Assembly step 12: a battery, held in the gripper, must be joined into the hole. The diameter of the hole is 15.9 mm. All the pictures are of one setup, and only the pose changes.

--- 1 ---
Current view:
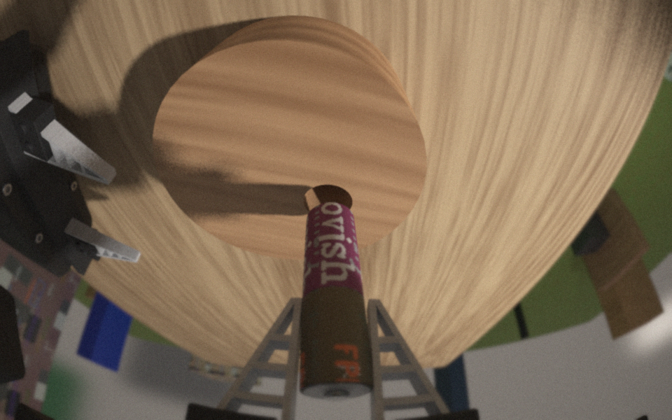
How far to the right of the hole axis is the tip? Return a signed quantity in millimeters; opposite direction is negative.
1.0
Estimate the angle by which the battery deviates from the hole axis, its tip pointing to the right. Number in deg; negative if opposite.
-2.6
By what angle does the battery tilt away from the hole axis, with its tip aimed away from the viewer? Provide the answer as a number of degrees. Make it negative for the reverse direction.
8.9
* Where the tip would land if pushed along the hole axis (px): [331, 199]
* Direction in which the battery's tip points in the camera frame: [-0.04, -0.63, 0.77]

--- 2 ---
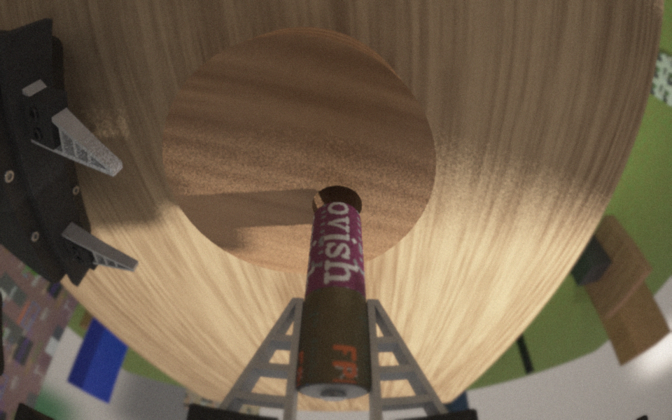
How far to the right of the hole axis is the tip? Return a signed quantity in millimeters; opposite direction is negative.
0.0
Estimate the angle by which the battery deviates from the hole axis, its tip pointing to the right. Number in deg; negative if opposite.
0.0
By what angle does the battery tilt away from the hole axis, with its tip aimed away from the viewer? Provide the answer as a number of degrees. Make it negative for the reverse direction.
0.0
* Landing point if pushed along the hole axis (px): [337, 206]
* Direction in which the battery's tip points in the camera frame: [0.01, -0.64, 0.77]

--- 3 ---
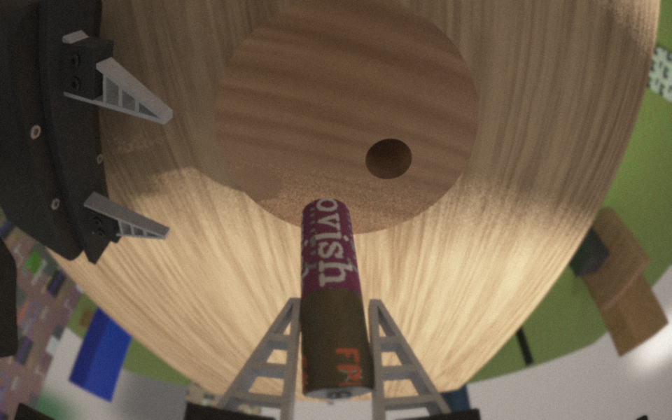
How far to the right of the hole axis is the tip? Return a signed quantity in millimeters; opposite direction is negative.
-21.7
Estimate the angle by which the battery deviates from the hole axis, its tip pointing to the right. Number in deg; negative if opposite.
-3.5
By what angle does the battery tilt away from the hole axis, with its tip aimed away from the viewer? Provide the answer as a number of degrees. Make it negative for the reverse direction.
-3.6
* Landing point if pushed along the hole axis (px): [326, 179]
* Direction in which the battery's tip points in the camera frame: [-0.07, -0.68, 0.73]

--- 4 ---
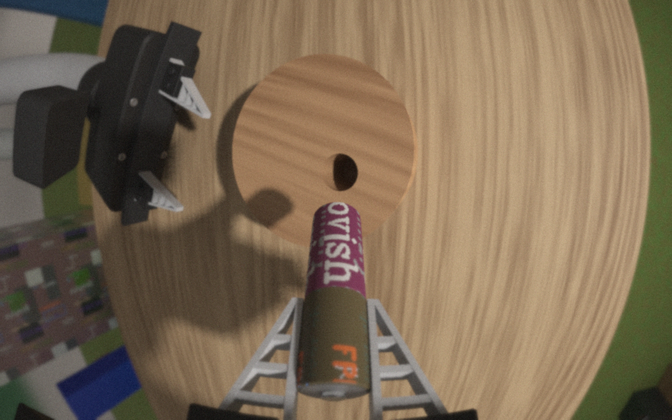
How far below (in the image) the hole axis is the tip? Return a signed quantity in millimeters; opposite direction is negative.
15.5
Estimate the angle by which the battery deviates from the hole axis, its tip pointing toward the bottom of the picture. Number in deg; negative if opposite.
-33.9
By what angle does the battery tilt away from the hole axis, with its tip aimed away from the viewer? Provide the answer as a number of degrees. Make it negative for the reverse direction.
6.2
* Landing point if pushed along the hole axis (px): [363, 204]
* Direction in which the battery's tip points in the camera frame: [0.01, -0.64, 0.77]

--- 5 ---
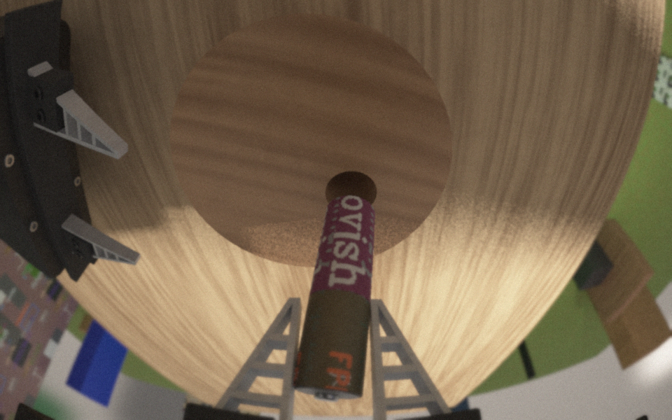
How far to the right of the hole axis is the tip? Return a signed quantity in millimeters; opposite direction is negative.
-0.4
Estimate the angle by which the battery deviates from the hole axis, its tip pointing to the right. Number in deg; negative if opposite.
6.4
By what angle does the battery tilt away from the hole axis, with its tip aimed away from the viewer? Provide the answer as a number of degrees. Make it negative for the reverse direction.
-7.4
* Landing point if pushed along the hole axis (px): [350, 198]
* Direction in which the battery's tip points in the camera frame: [0.12, -0.72, 0.69]

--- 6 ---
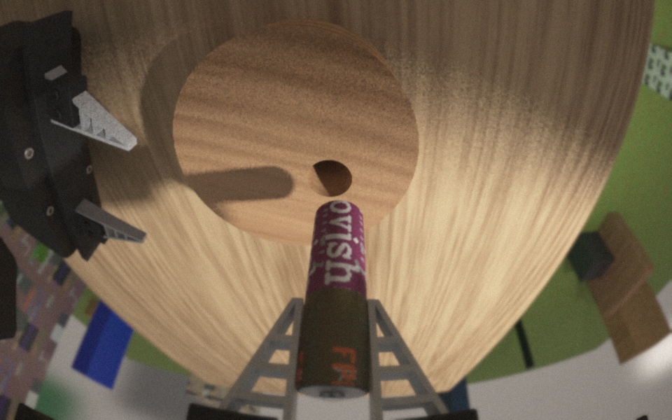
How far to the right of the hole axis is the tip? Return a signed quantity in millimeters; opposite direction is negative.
4.0
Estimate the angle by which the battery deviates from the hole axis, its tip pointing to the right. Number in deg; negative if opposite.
-0.4
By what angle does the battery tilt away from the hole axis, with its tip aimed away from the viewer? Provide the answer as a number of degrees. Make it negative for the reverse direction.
0.0
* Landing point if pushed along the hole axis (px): [340, 179]
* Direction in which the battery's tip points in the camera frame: [0.03, -0.66, 0.75]

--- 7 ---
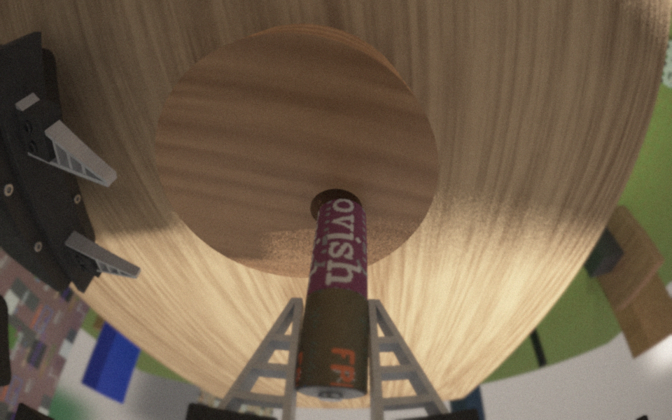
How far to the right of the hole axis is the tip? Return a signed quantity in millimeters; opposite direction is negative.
1.8
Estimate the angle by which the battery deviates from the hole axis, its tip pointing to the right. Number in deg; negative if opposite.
1.5
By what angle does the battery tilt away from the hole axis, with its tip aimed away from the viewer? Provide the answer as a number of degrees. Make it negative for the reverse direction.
-2.0
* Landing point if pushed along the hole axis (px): [342, 209]
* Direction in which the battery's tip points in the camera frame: [0.06, -0.68, 0.74]

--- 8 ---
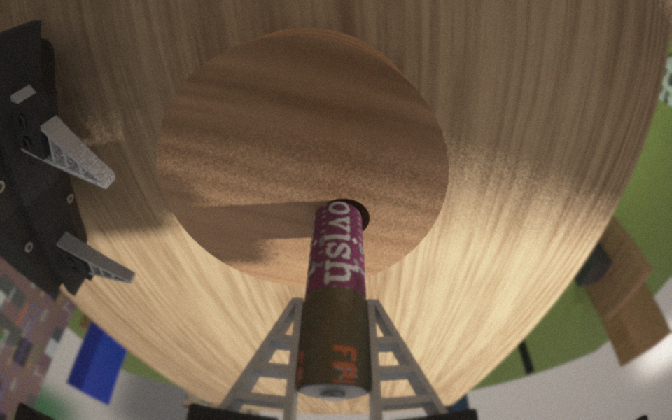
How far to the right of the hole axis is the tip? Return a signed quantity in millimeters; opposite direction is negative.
-1.7
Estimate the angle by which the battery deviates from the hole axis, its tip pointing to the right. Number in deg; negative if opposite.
0.4
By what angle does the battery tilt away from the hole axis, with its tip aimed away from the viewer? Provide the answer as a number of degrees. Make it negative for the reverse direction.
-0.4
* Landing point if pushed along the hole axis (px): [337, 219]
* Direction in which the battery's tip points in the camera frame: [0.02, -0.64, 0.77]
